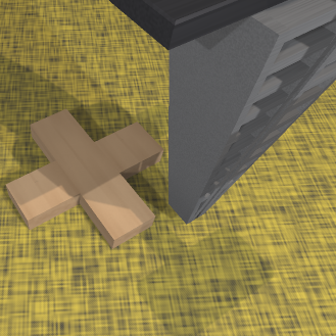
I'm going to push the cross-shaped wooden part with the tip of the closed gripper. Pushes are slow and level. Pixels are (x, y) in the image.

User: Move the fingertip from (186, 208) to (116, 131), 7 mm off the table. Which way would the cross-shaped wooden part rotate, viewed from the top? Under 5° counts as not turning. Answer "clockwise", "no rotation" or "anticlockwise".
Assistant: anticlockwise
